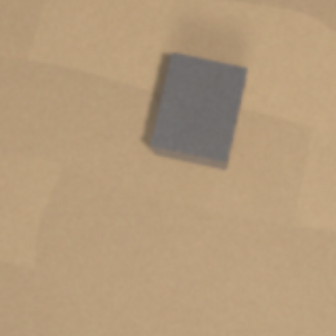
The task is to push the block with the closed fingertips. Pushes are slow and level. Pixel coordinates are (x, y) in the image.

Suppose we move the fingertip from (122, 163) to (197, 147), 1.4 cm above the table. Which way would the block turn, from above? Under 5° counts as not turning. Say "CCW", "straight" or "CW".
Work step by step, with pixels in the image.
In the image, it goes mostly right.
The center of mass is at (200, 112).
The push's line passes below the center of mass.
Pushing right, below the center of mass, turns it counterclockwise.
Answer: CCW
